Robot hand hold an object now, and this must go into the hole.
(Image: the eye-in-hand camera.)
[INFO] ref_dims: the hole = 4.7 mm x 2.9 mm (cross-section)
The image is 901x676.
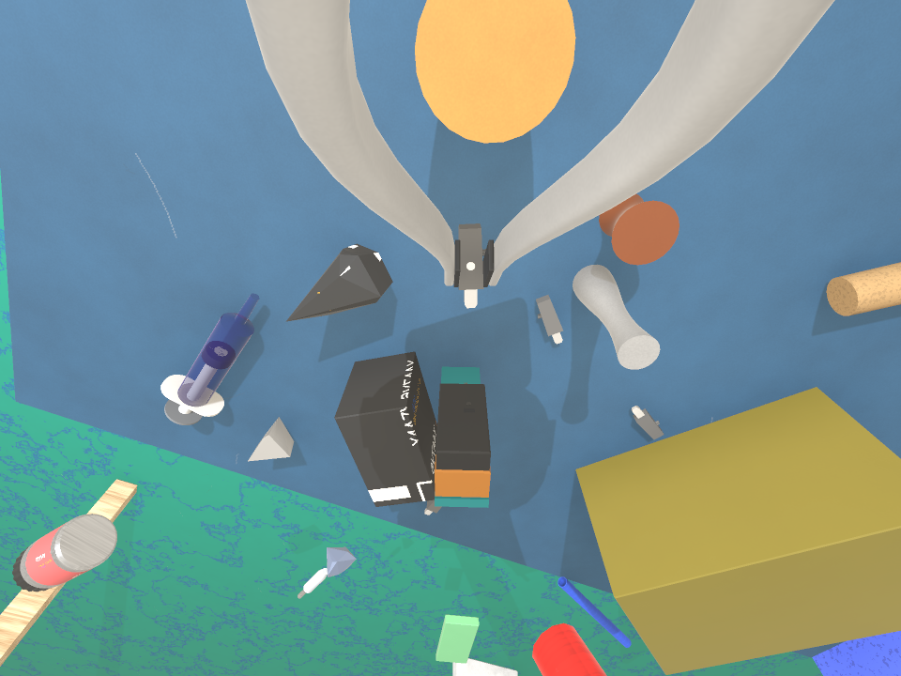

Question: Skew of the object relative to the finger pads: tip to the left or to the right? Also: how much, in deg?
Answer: right, 2°

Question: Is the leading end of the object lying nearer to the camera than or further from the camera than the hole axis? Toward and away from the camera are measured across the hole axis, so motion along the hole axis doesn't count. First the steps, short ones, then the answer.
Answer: Tip at (470, 307), hole at (469, 410)
Gap along the axis ≈ 49.6 mm
Pushed straight in, it lands at (466, 412)
Its miss has a component of 1.7 px nearer to the camera
Scale that way ≈ 1.56 px/mm
Offset = 1.7 / 1.56 = 1.1 mm
Answer: nearer

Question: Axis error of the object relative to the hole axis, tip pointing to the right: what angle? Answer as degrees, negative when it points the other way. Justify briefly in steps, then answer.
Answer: Tip at (470, 307)
20 mm back along its center line: (470, 253)
If it were straight, that would be at (472, 253)
The difference has a component of 2.6 px to the left
At about 2.97 px/mm, that's 2.6 / 2.97 = 0.9 mm
Its rear end leans asin(0.9 / 20) = 3° that way, so its tip points to the right
Answer: 3

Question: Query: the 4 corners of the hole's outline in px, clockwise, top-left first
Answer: (463, 408), (474, 408), (474, 412), (463, 412)

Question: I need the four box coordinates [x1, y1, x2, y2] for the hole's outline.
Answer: [463, 408, 474, 412]

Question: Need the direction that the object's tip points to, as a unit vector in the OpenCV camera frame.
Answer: [0.04, 0.85, 0.52]

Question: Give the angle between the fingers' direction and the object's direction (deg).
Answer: 52°

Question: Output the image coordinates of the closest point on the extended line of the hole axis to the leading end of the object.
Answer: (473, 305)
